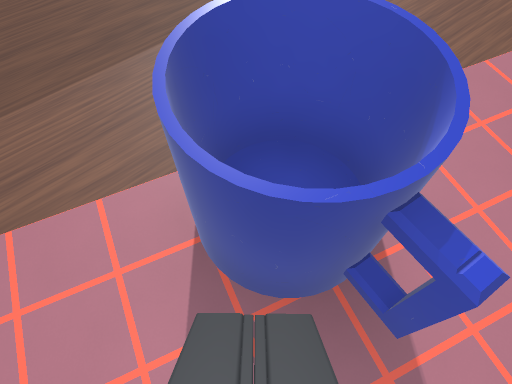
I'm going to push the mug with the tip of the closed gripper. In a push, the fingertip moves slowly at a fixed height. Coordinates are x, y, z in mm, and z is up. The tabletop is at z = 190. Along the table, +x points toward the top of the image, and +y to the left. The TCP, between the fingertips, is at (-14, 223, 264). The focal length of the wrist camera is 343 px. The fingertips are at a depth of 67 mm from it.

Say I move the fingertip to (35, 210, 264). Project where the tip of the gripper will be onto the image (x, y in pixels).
(302, 159)

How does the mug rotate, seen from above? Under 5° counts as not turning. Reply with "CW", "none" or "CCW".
none

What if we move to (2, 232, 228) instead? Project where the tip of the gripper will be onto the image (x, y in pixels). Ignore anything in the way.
(222, 315)

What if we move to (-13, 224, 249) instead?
(246, 365)

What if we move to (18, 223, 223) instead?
(253, 271)
